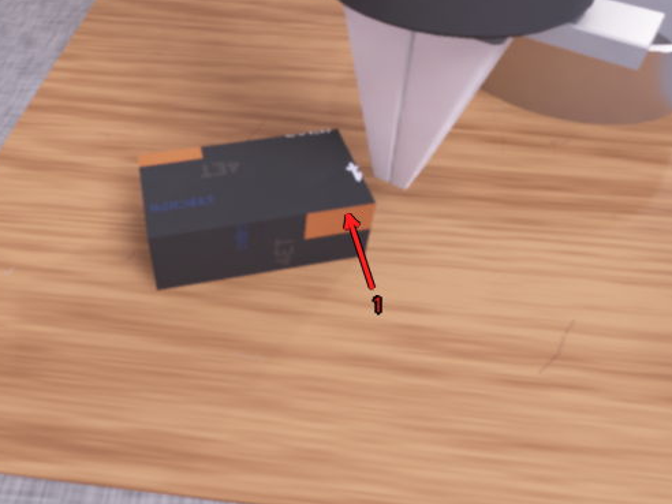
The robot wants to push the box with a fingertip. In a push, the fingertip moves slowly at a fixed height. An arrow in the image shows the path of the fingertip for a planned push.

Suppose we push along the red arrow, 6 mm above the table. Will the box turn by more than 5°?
Yes
